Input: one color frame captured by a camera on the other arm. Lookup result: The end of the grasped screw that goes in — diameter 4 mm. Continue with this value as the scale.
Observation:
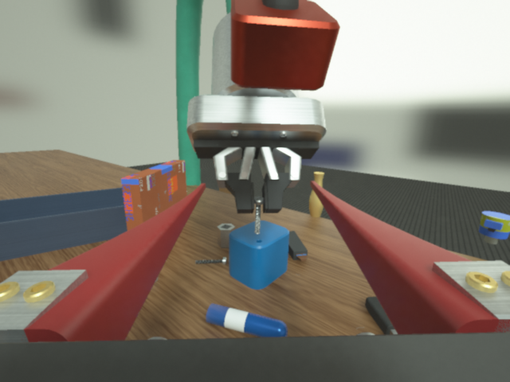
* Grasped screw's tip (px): (257, 232)
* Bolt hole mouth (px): (258, 241)
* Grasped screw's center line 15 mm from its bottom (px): (258, 216)
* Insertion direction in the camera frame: [-0.02, 0.97, 0.25]
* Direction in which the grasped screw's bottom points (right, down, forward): [-0.04, 0.90, 0.43]
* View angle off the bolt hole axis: 62°
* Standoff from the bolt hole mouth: 16.9 mm
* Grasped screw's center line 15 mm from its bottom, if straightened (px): (257, 214)
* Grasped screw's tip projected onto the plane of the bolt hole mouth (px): (256, 252)
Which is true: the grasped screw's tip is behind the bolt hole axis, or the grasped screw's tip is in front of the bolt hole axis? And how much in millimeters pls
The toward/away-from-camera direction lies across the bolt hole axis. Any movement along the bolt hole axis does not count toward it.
18.5 mm in front
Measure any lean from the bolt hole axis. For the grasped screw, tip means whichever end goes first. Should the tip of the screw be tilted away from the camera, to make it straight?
No
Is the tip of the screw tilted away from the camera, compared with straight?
Yes
